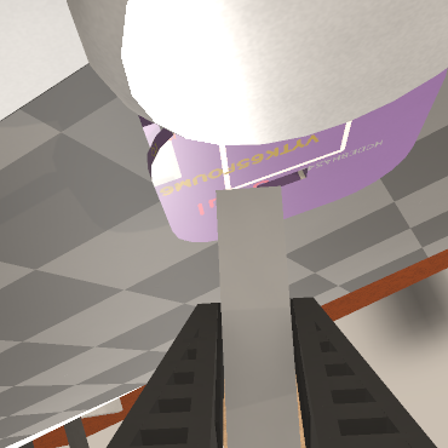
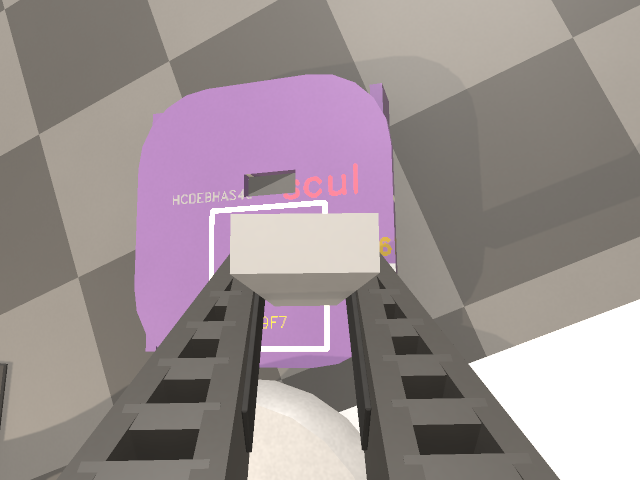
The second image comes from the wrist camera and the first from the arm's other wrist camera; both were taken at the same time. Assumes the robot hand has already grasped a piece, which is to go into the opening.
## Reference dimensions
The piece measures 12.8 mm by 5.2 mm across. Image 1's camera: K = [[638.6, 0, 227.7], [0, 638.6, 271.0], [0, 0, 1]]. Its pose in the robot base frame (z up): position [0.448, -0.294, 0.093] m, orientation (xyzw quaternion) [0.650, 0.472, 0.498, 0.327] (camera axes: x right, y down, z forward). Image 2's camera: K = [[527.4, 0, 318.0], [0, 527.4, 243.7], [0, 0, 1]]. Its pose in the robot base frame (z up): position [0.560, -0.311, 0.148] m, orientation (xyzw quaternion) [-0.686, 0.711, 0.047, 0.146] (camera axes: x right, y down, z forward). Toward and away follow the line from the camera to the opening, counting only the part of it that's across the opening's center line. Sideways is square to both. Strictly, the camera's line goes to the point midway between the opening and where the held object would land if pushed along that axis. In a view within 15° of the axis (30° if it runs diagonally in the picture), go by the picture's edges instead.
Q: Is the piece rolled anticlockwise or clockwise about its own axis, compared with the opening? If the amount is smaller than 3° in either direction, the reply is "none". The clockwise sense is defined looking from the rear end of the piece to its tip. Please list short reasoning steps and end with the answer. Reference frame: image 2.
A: Across its tip, its midline runs from (274, 293) to (336, 292)
Matched to the opening, that would run from (274, 293) to (336, 292)
So it's rolled about 0°
Final answer: none

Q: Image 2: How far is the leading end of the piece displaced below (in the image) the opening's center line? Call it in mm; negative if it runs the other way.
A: +18.9

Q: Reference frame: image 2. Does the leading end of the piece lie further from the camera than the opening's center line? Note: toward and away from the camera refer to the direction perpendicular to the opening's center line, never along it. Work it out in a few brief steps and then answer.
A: Image 2: tip at (305, 293), opening at (269, 183)
Image 1: tip at (248, 193), opening at (282, 181)
Let g be the gap along the axis, d the offset away from image 2's camera, and s the offset downward in image 2
s ≈ 18.9 mm
In image 2 it looks -18.6 mm out along the axis: 0.43 g + 0.89 d - 0.15 s = -18.6
In image 1 it looks -0.6 mm out along the axis: 0.92 g + 0.23 d - 0.3 s = -0.6
Solving: g = 11.3 mm, d = -23.2 mm
Final answer: No

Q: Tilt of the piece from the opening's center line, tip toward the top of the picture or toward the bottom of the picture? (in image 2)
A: Down

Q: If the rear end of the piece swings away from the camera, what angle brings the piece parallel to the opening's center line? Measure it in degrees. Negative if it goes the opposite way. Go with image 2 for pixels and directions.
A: +15

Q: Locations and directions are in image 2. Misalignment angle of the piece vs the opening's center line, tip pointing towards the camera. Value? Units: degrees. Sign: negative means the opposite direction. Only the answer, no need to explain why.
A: -15
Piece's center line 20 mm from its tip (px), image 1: (254, 290)
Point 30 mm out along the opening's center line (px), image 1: (329, 291)
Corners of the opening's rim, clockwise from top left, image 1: (256, 185), (308, 167), (306, 177), (257, 195)
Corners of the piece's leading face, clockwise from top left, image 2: (274, 281), (336, 280), (336, 305), (274, 306)
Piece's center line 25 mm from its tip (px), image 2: (305, 282)
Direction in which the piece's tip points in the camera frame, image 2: [-0.02, 0.16, 0.99]
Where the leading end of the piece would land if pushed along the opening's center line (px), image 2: (320, 295)
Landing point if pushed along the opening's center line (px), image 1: (229, 145)

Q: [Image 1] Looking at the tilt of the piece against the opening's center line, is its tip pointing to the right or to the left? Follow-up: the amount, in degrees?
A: 17° right

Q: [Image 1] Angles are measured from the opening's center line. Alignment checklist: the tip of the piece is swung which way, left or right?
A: right
